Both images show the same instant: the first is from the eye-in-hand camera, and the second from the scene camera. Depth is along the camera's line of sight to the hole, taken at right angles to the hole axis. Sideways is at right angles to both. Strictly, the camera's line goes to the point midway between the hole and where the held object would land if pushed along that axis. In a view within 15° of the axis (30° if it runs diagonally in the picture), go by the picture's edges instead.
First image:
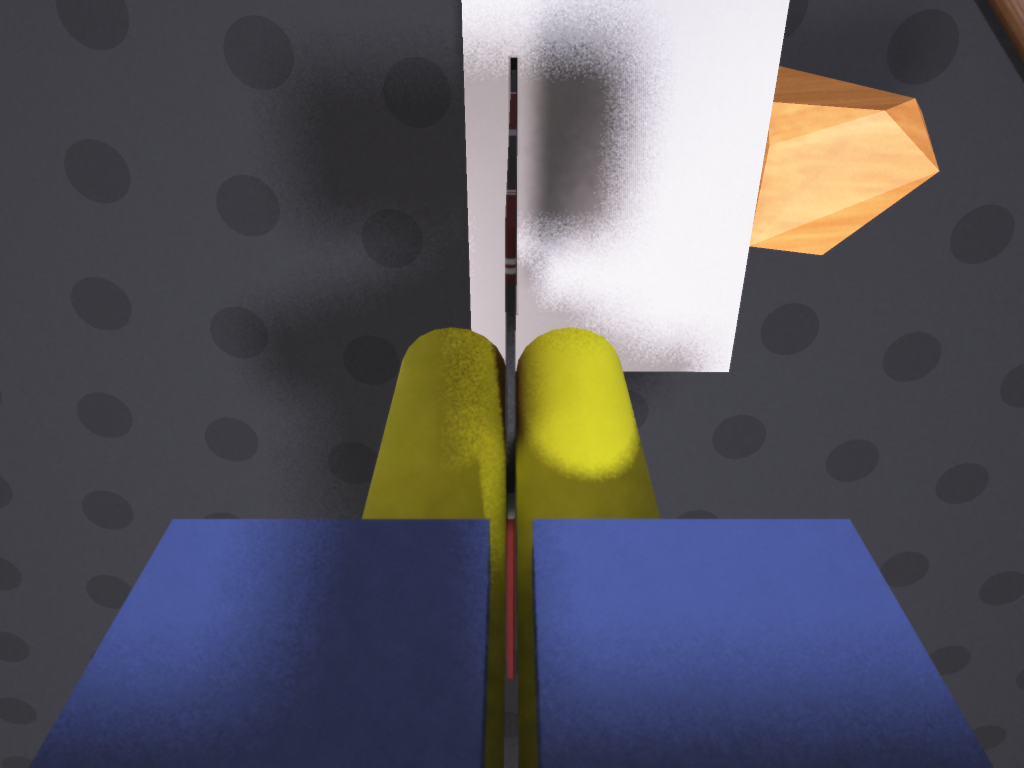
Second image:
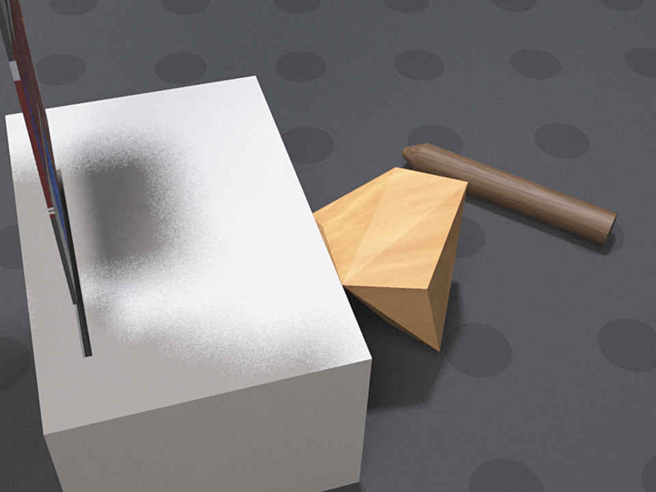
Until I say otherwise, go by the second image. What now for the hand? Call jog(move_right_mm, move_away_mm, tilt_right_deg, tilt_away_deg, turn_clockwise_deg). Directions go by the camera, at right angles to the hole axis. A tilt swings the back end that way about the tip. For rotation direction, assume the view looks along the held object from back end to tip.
jog(0.0, 0.0, 0, 0, 0)
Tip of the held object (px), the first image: (513,217)
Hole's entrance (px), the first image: (513,196)
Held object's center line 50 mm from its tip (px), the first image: (512,331)
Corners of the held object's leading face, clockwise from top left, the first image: (511,78), (516,78), (515,335), (511,335)
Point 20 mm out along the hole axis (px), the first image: (513,227)
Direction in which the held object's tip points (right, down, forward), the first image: [0.01, -0.50, 0.87]
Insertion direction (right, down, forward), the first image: [0.00, -0.50, 0.87]
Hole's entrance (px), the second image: (71,253)
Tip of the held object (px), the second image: (59,203)
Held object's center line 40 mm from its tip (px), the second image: (16,31)
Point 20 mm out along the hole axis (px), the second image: (54,183)
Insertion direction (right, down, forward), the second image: [-0.03, 0.68, 0.73]
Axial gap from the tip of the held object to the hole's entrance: 14.5 mm
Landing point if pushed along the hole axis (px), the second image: (71,253)
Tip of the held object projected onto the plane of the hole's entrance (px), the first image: (513,196)
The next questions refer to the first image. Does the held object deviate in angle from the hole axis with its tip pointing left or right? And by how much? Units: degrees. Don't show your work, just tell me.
0 degrees
